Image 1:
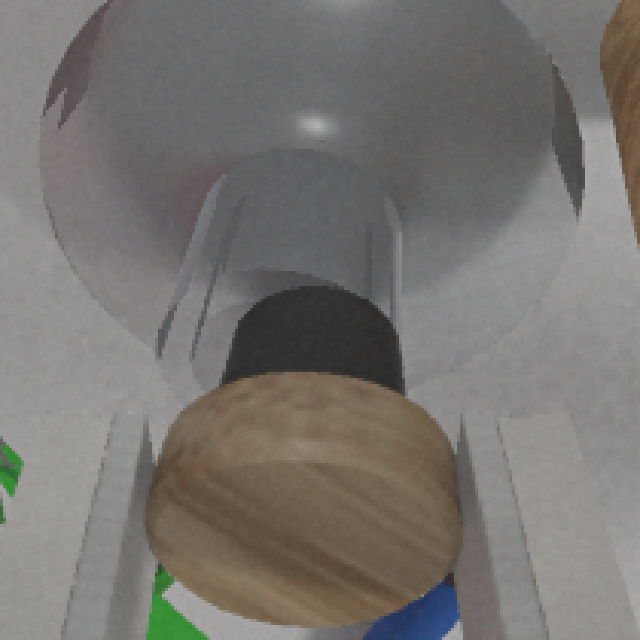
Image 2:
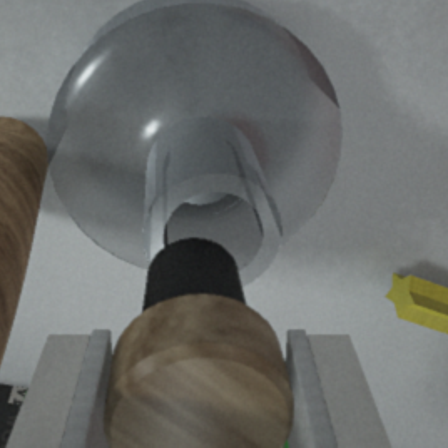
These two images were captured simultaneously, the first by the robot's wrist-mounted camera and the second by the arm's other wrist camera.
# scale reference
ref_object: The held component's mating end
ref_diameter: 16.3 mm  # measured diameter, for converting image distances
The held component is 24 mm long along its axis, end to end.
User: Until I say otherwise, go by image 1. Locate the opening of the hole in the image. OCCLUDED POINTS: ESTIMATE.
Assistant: (278, 367)
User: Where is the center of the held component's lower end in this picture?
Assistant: (316, 351)
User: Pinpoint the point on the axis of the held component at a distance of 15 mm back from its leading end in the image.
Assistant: (307, 470)
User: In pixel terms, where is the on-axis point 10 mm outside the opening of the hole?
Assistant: (266, 438)
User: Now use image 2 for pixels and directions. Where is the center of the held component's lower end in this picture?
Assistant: (192, 276)
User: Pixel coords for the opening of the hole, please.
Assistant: (213, 236)
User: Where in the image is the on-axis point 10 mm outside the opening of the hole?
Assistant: (221, 280)
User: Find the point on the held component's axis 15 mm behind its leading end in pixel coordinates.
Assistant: (197, 360)
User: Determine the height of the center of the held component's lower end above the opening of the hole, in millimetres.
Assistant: 3
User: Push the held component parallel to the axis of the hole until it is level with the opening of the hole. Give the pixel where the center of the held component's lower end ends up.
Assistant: (191, 263)
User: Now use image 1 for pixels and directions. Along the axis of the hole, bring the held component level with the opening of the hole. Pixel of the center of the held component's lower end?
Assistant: (318, 330)
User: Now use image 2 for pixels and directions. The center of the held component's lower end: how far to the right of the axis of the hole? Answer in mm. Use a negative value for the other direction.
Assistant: -4
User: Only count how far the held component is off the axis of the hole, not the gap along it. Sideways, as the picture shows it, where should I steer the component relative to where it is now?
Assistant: Further right
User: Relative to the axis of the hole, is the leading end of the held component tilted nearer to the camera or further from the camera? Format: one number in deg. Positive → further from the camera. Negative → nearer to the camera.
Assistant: 0
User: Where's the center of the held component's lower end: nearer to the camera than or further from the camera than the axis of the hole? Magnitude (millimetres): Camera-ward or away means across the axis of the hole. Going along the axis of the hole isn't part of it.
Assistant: 5 mm further
